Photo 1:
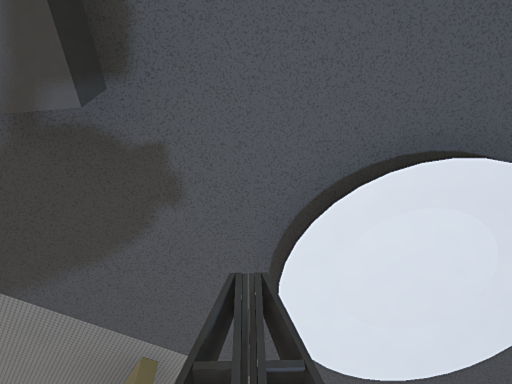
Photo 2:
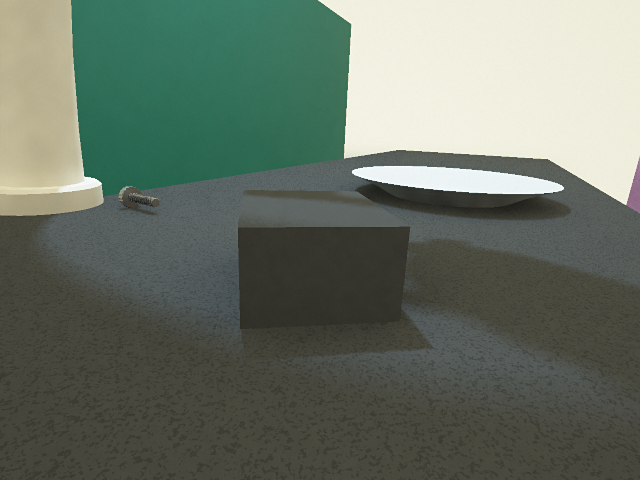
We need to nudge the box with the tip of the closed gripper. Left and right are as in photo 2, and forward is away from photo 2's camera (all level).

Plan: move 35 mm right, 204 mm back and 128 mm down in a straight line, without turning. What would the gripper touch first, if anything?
Nothing
